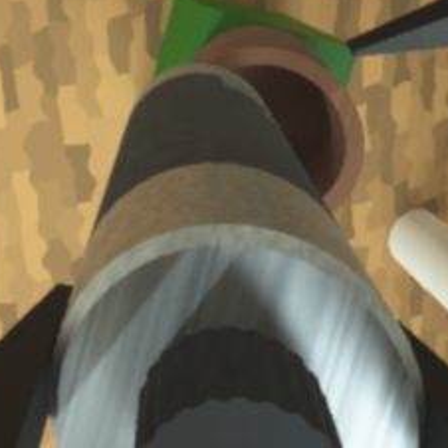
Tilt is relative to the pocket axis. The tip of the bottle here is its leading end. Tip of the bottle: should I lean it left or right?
Right.
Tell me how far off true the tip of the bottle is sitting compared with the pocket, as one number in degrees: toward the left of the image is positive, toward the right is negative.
6°
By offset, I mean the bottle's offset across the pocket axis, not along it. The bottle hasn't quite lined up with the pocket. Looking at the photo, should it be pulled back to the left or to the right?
It should be pulled back to the right.
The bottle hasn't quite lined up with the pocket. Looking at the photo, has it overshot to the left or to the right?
It has overshot to the left.
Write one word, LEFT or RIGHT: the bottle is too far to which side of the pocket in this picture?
LEFT
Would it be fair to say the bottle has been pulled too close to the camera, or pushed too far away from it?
pulled
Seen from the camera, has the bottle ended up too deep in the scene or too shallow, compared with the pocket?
Too shallow
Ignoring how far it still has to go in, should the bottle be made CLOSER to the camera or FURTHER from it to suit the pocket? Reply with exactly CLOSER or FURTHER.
FURTHER
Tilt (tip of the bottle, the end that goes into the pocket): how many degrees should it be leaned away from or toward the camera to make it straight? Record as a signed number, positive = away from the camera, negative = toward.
-2°
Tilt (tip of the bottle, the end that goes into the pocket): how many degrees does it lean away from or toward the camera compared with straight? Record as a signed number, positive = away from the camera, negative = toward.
2°
